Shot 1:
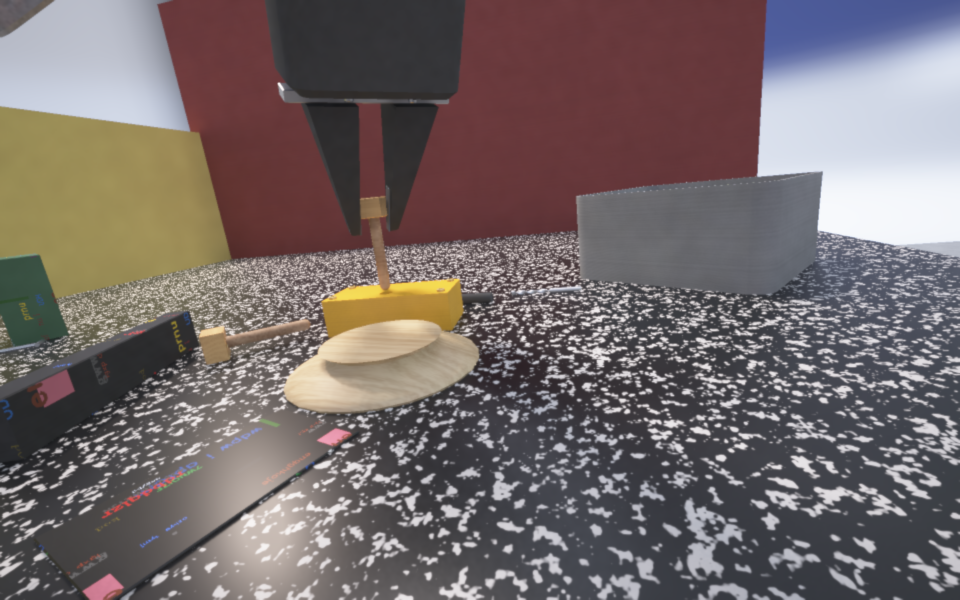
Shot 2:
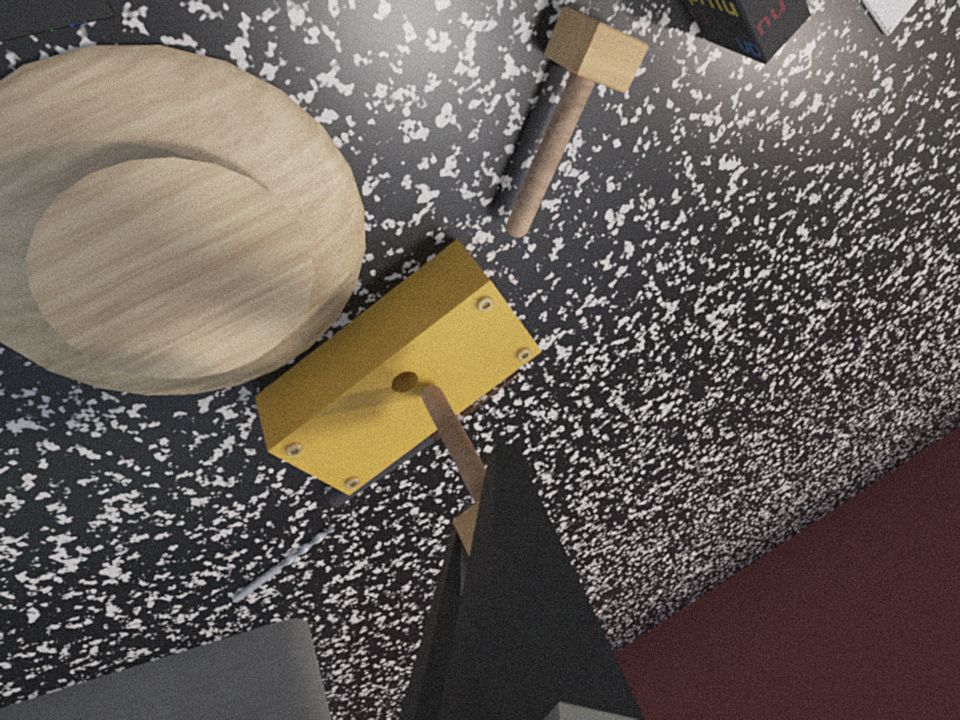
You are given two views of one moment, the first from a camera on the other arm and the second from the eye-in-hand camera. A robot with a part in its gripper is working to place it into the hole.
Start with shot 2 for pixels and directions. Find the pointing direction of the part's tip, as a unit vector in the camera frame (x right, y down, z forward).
[-0.41, -0.63, 0.66]
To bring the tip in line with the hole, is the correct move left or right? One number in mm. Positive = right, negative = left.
-5.8
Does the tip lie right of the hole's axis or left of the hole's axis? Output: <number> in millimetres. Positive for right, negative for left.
+5.8
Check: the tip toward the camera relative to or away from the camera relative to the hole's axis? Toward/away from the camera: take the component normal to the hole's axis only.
away
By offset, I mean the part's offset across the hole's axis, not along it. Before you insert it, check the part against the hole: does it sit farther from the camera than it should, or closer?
Farther
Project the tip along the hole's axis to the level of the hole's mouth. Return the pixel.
(428, 388)
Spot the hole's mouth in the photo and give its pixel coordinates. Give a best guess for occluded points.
(404, 382)
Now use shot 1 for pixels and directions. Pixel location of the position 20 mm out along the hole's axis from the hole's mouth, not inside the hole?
(381, 263)
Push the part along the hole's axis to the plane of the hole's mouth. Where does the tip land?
(385, 290)
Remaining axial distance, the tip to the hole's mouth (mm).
0.2 mm
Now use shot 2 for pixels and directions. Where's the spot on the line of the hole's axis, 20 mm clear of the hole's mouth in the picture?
(427, 426)
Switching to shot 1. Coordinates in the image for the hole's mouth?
(386, 292)
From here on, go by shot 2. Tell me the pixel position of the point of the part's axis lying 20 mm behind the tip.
(452, 432)
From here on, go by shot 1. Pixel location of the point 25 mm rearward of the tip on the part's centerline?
(379, 254)
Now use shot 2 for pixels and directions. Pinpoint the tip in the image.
(428, 389)
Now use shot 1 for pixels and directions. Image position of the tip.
(385, 289)
